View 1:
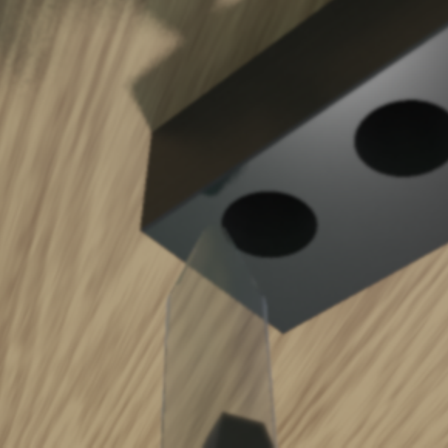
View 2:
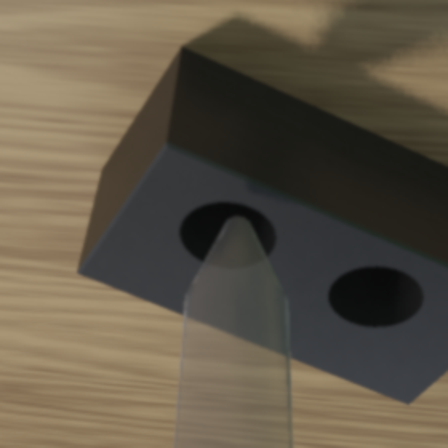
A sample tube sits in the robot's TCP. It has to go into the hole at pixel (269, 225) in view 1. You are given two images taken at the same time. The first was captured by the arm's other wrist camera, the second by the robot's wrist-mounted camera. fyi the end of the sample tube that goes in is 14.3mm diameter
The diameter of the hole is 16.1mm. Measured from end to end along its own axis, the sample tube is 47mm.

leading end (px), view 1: (214, 232)
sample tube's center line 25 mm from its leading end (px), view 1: (217, 392)
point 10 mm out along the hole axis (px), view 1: (272, 278)
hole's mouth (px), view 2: (227, 235)
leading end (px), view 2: (238, 224)
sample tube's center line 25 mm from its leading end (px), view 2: (234, 395)
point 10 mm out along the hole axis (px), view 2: (224, 291)
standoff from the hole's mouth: 6 mm
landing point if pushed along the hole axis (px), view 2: (239, 193)
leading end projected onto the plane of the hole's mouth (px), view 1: (215, 202)
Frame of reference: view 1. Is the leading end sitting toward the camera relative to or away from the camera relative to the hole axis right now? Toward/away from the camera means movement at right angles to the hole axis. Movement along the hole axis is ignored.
toward
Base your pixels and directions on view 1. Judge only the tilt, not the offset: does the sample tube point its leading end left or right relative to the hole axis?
left
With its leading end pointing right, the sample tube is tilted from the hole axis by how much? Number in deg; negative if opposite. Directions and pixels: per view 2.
-1.5
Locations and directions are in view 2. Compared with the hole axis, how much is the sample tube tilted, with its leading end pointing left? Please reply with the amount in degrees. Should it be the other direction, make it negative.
1.5
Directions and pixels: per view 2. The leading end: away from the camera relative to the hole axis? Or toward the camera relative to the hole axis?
toward
